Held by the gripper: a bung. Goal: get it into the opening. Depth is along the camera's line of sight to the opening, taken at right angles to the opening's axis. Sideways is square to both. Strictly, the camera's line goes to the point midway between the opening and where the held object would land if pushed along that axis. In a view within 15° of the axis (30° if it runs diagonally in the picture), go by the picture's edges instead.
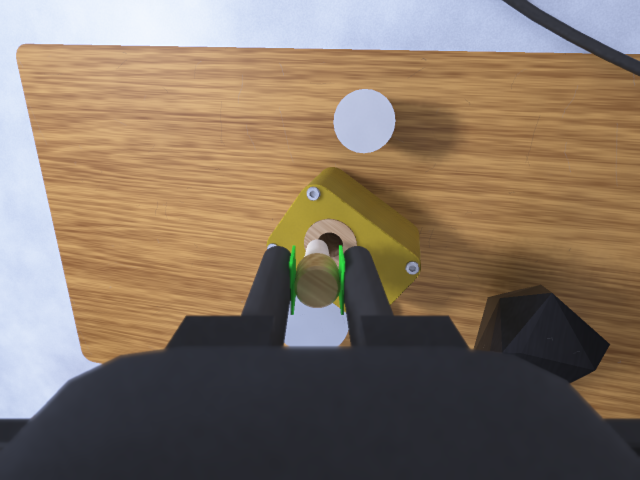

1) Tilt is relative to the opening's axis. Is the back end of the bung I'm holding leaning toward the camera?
Yes.

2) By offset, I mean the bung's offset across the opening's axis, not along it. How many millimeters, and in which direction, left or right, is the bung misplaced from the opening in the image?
4.3 mm, left

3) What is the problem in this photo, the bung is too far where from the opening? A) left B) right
A

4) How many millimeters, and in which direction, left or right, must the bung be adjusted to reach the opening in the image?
4.3 mm, right

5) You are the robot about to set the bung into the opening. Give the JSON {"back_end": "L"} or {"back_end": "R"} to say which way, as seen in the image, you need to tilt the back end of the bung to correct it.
{"back_end": "L"}

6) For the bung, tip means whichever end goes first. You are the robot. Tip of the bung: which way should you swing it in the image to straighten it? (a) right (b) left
a
